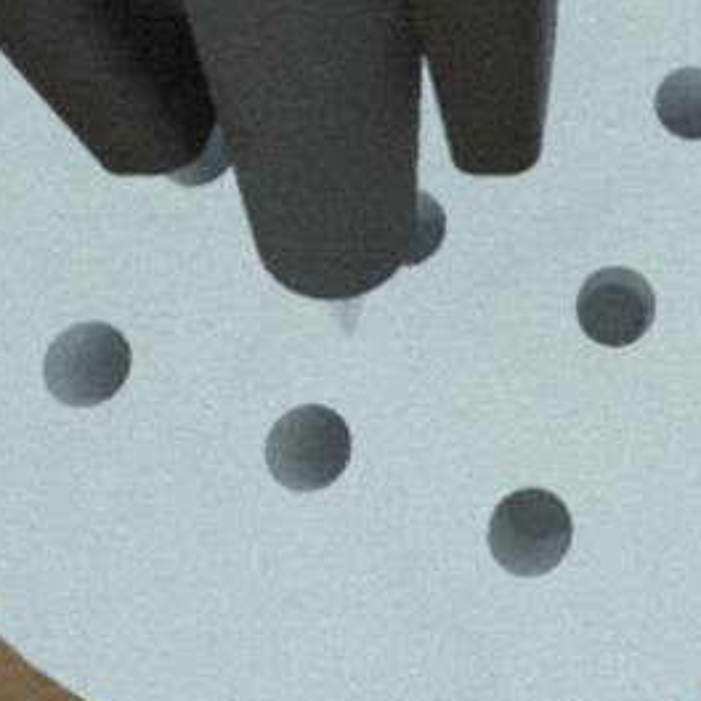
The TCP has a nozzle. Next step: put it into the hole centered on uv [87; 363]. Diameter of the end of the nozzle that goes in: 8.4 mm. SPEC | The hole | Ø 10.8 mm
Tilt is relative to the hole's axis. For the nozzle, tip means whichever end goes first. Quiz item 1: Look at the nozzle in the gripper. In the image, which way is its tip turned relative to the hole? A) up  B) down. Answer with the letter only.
B
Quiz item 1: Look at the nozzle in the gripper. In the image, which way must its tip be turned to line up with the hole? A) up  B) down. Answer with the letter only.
A
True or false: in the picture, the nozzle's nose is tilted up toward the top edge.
False
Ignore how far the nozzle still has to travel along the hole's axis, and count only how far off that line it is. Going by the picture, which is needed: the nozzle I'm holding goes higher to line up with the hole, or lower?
lower
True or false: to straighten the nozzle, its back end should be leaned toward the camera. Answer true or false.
false
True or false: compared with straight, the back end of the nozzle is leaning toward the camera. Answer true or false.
true
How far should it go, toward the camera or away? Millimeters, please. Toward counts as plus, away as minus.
-33.3 mm
